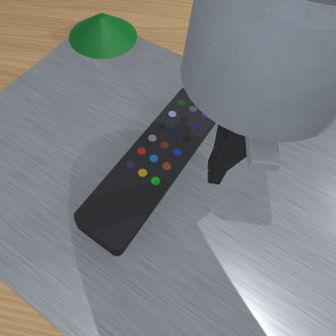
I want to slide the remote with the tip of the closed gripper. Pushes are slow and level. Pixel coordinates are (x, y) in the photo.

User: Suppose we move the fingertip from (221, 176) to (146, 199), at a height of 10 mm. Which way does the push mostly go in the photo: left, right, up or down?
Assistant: left

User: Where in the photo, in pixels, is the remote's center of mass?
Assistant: (155, 160)

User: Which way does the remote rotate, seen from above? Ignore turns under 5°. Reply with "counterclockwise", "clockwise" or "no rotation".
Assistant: clockwise
